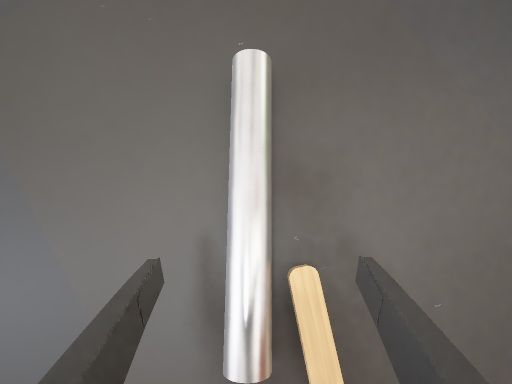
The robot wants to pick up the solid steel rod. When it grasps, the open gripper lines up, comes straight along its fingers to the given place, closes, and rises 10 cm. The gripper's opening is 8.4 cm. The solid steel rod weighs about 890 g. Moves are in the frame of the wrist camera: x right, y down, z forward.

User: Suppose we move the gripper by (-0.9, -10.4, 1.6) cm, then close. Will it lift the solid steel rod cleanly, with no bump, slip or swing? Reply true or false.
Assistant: false
